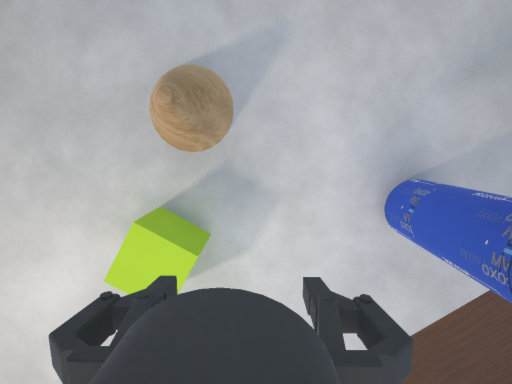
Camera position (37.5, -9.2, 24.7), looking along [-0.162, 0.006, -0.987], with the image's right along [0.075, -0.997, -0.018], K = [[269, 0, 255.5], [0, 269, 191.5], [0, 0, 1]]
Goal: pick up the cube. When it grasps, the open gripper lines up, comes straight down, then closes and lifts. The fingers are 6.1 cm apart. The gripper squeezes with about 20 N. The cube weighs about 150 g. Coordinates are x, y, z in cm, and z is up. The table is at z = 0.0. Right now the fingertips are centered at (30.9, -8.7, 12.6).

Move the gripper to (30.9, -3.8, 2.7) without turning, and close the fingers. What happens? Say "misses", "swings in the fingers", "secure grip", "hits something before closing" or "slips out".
hits something before closing

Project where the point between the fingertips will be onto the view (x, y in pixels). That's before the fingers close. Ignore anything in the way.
(191, 222)

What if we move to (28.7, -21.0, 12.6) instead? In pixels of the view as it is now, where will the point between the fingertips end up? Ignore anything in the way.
(484, 347)

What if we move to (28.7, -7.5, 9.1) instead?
(223, 288)

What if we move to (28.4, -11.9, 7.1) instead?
(289, 283)

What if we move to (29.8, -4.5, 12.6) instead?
(153, 299)
